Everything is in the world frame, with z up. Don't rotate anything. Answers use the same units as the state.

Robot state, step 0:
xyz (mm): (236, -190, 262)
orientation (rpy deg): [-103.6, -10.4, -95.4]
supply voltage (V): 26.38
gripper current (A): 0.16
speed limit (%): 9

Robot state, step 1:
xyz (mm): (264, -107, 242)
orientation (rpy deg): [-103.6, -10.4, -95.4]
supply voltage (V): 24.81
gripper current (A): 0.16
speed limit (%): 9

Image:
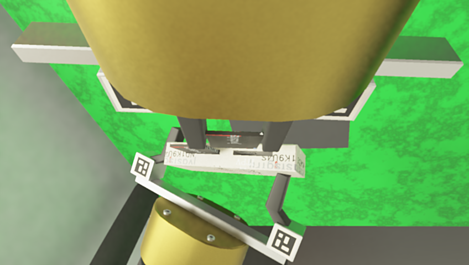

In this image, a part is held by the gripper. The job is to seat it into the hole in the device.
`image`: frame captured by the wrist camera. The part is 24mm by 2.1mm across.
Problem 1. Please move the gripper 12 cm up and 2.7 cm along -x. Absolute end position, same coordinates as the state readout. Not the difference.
(237, -107, 362)
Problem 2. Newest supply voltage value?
24.81 V
